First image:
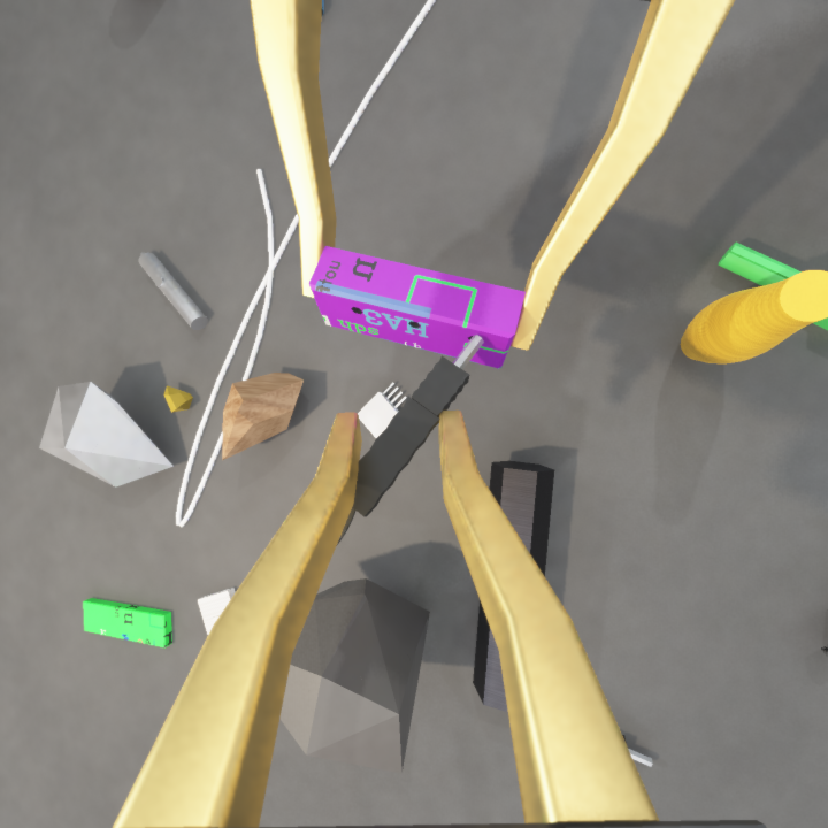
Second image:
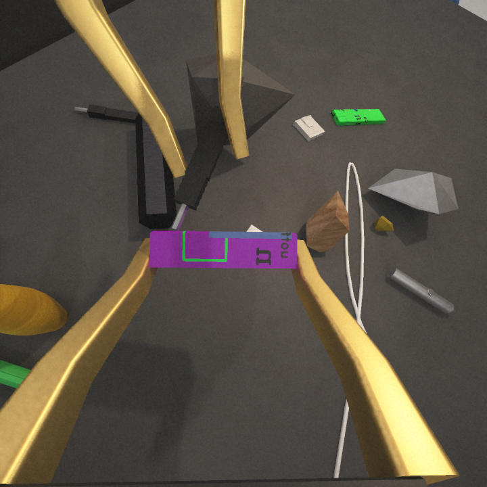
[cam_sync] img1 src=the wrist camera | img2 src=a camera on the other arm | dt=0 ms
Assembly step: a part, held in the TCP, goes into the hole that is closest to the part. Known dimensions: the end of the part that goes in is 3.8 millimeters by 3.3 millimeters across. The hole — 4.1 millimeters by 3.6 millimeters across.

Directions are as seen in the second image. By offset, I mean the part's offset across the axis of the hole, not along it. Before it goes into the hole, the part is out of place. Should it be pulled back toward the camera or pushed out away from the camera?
Pushed out
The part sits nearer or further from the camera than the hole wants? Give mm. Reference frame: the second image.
Nearer, 2.3 mm.
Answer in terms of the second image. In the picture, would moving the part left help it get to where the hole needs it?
No
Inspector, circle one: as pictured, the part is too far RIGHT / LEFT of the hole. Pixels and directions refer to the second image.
Left
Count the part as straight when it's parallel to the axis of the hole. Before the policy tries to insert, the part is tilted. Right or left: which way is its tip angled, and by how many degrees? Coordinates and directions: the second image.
Left, 22 degrees
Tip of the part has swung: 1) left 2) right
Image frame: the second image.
1
